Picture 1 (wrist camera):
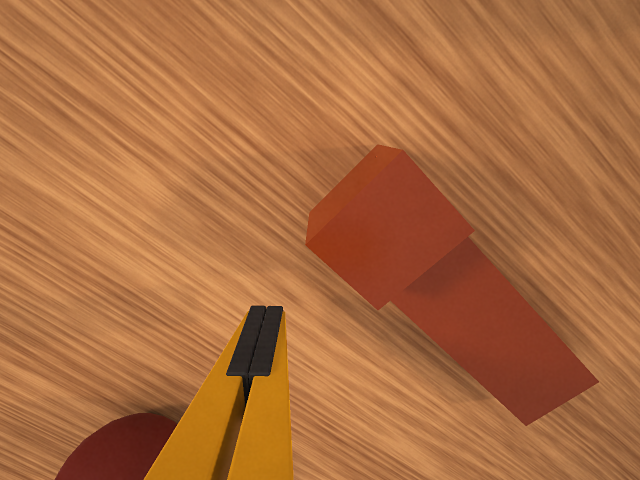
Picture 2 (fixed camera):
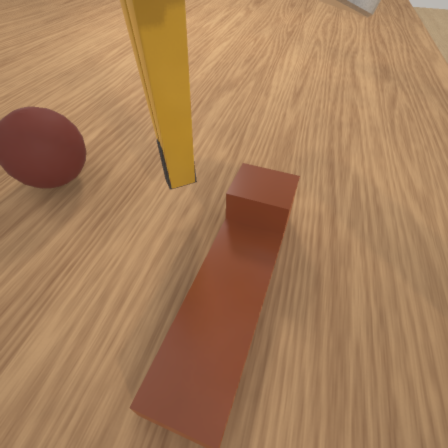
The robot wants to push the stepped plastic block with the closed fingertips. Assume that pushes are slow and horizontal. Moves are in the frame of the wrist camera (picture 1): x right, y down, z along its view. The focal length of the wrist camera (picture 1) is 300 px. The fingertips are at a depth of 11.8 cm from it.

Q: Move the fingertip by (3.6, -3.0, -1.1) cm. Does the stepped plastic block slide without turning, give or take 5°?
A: No

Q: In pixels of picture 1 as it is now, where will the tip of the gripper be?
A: (363, 251)

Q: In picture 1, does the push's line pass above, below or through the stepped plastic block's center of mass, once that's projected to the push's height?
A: Above it

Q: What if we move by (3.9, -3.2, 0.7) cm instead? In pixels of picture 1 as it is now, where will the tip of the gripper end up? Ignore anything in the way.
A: (363, 245)

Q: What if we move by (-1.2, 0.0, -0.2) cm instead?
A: (235, 327)

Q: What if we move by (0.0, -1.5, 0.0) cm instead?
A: (268, 287)
